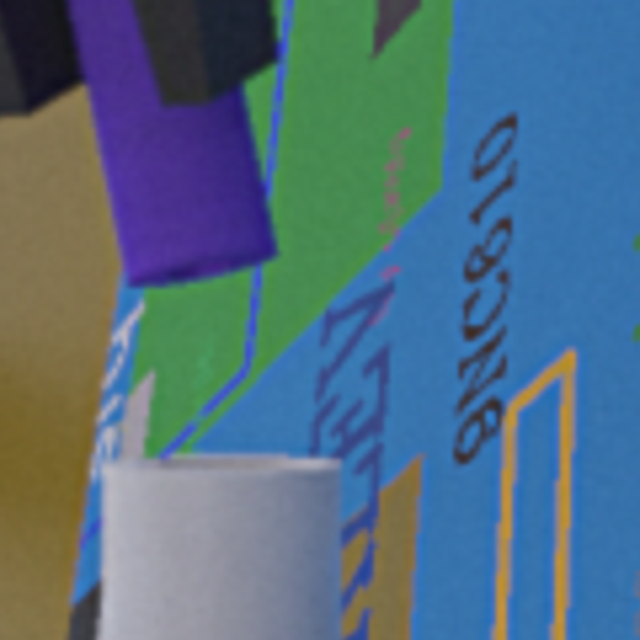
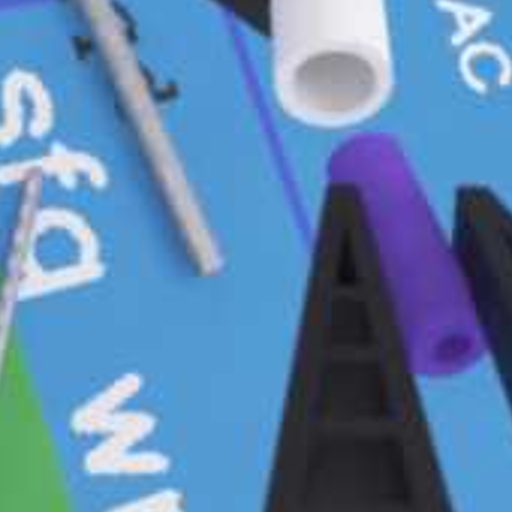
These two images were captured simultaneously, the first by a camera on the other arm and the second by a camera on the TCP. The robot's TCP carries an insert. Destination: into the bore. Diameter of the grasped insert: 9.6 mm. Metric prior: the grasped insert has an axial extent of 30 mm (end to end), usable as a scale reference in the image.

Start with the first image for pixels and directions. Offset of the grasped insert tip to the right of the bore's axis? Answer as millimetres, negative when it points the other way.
-1.1
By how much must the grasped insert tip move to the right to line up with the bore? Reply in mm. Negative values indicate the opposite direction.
+1.1
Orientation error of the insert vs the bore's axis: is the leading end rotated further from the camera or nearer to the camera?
nearer
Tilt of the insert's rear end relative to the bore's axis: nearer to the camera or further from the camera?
further
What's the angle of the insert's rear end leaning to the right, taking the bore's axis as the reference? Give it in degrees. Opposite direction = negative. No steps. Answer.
-11.2
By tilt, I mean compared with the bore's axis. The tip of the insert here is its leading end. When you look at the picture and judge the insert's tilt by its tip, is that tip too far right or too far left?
The tip is too far right.
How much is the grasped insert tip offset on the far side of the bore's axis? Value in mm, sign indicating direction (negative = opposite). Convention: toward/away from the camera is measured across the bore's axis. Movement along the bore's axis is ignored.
+3.3
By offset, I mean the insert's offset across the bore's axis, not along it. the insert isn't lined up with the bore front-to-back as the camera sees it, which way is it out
back, away from the camera
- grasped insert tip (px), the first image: [202, 269]
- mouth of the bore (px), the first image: [221, 463]
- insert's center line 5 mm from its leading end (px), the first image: [186, 191]
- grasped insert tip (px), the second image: [363, 161]
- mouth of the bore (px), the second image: [333, 83]
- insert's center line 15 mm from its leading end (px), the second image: [406, 251]
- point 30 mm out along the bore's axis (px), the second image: [350, 264]
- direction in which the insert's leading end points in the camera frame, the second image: [-0.25, -0.63, 0.74]
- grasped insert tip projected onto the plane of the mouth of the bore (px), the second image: [356, 94]
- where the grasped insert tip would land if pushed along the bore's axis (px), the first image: [203, 460]
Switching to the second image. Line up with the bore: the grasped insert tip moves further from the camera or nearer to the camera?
nearer
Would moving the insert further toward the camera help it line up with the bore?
Yes
